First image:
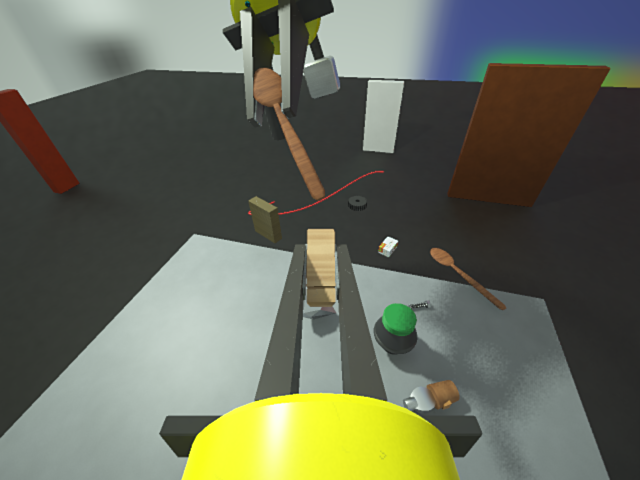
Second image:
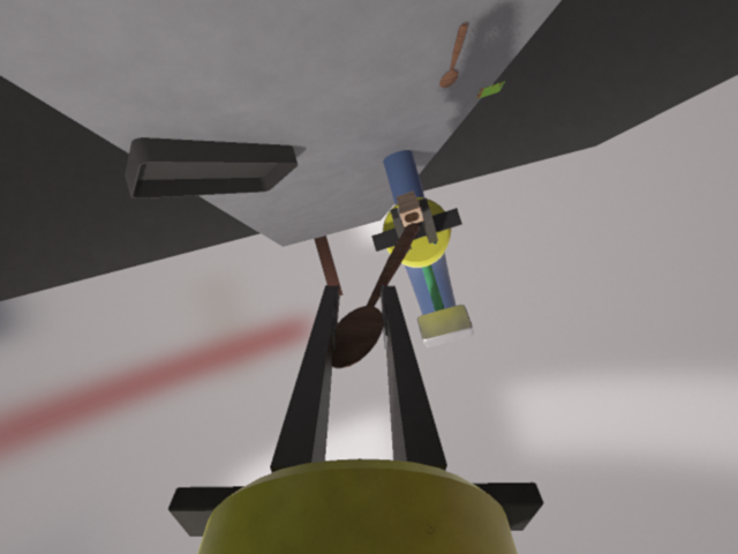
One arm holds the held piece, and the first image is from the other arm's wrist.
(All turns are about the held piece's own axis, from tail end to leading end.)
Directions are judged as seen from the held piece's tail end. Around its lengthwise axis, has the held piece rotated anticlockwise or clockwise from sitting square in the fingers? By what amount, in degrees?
Anticlockwise, 18°
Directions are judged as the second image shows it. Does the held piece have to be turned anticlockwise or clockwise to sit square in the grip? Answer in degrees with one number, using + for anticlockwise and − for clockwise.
-18
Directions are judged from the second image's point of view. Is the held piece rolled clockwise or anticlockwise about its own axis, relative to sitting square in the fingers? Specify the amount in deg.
Anticlockwise, 18°
